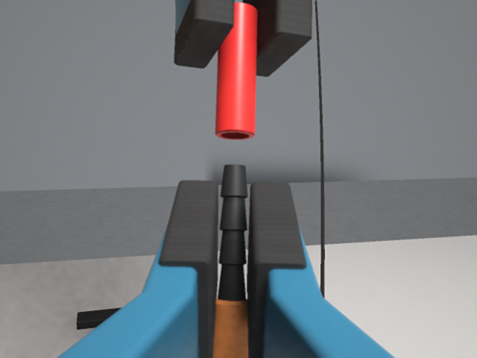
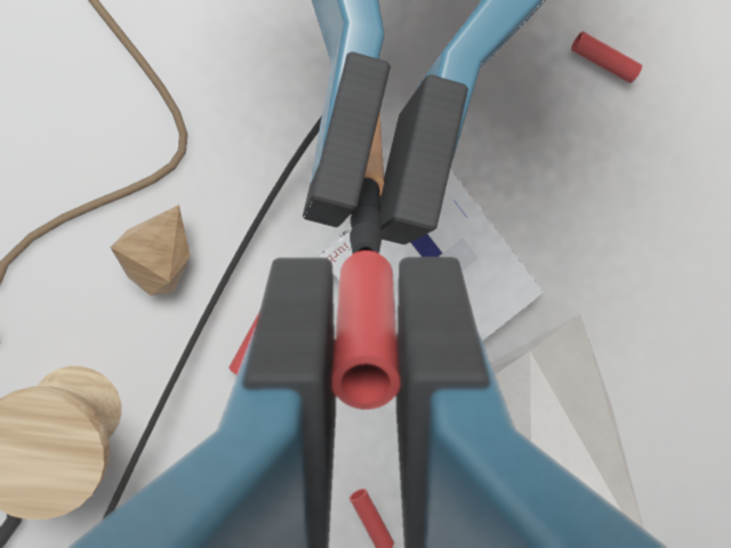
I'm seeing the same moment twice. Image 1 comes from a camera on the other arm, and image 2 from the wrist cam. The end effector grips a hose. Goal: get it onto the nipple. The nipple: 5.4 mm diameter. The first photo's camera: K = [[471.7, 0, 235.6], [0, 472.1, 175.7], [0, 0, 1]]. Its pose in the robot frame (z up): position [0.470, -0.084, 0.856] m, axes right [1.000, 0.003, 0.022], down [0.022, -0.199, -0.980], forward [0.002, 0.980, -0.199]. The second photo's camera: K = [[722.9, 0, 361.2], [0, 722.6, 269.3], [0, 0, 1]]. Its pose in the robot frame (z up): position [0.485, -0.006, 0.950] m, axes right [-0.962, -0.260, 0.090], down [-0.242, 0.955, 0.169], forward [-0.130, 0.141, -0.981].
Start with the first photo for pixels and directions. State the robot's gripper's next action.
It's lined up and straight, so guide it straight on.
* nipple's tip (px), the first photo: [234, 166]
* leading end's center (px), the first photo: [234, 135]
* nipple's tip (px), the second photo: [365, 254]
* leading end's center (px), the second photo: [366, 273]
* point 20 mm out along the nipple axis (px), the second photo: [366, 324]
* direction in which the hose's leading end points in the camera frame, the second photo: [0.01, -0.49, 0.87]
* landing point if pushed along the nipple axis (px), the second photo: [366, 254]
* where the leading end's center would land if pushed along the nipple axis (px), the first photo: [234, 166]
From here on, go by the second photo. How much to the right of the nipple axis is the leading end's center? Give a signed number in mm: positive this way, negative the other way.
0
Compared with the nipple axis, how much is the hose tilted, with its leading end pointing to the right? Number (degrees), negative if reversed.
0
